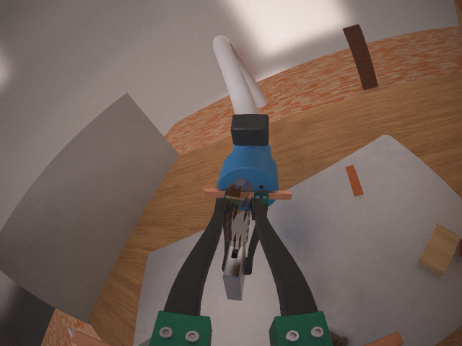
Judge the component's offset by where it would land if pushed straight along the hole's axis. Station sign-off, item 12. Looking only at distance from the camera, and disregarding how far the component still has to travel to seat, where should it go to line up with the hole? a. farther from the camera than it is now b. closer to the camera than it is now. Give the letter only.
a

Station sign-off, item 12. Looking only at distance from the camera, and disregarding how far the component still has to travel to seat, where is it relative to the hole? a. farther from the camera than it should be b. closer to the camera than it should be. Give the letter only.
b

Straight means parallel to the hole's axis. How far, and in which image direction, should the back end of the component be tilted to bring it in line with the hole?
5° to the left

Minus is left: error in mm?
1.9 mm

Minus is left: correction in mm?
-1.9 mm

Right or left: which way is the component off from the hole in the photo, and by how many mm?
Right, 1.9 mm

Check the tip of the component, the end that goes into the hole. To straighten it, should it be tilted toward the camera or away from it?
Away from it
